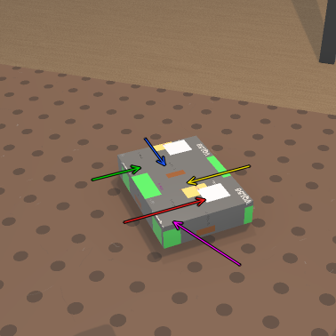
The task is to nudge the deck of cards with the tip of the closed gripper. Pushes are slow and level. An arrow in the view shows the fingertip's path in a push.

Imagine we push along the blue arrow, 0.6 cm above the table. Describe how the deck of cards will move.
It slides along with almost no turn.

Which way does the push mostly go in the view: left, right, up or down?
down
